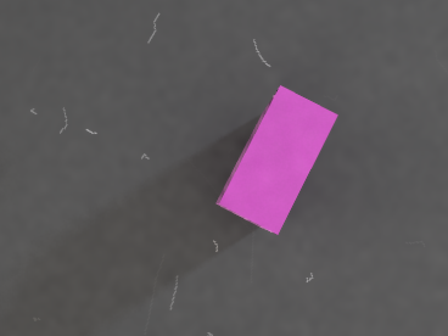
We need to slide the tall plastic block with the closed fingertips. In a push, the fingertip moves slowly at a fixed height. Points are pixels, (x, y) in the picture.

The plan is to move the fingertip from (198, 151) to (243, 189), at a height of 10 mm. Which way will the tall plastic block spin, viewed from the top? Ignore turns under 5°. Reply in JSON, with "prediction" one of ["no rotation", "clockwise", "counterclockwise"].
{"prediction": "counterclockwise"}
